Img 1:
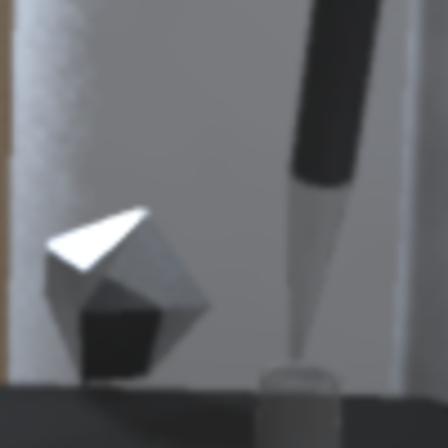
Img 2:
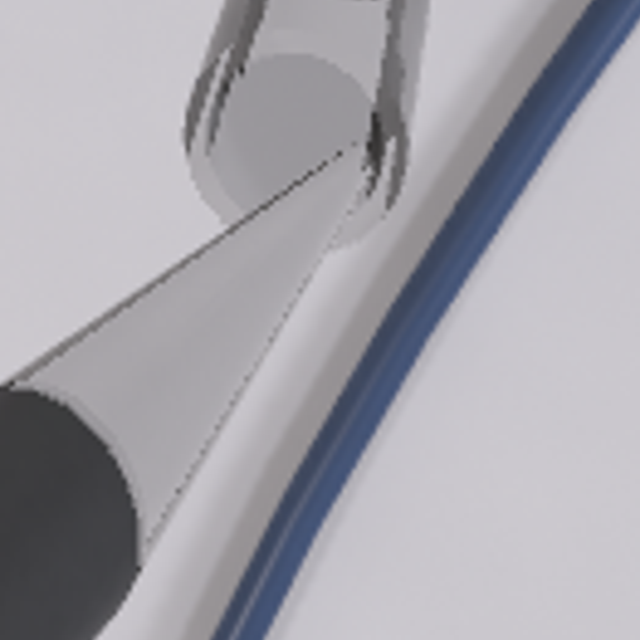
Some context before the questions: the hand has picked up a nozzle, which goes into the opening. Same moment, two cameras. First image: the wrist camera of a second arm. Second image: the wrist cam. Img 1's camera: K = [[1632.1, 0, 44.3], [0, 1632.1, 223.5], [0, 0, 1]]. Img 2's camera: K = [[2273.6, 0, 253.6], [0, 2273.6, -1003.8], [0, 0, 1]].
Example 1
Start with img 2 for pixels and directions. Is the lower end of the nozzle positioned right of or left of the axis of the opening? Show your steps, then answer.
Tip at (358, 162), opening at (295, 142)
Gap along the axis ≈ 2.1 mm
Pushed straight in, it lands at (361, 147)
Its miss has a component of 66.1 px right
Scale that way ≈ 14.48 px/mm
Offset = 66.1 / 14.48 = 4.6 mm
=> right

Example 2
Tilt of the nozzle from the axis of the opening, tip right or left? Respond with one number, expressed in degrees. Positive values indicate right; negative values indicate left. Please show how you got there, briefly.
Tip at (358, 162)
30 mm back along its center line: (144, 394)
If it were straight, that would be at (308, 432)
The difference has a component of 168.7 px left
At about 17.92 px/mm, that's 168.7 / 17.92 = 9.4 mm
Its tail end leans asin(9.4 / 30) = 18° that way, so its tip points right
=> 18
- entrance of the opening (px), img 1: (301, 374)
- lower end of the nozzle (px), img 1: (294, 357)
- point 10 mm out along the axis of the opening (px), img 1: (303, 324)
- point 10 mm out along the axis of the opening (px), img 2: (276, 217)
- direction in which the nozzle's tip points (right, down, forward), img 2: [0.45, 0.02, 0.89]
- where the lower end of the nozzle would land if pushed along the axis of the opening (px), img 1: (294, 368)

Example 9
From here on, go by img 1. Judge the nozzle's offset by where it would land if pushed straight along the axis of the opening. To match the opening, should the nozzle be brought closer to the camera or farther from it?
Closer

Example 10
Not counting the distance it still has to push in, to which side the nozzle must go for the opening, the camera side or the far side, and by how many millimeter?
To the camera side, 4.5 mm.
